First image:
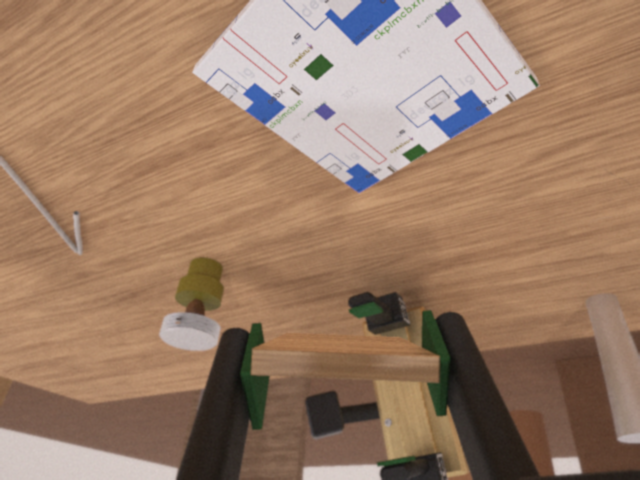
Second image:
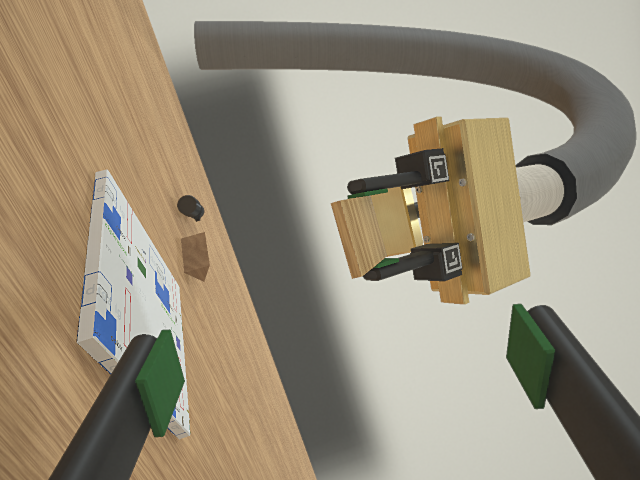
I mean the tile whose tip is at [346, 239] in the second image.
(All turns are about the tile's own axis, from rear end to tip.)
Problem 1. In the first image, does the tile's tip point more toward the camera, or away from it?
Away

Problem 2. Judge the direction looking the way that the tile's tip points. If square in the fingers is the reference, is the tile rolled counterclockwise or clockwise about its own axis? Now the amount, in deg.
6° clockwise

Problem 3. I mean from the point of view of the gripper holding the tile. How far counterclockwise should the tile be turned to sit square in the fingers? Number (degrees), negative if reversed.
6
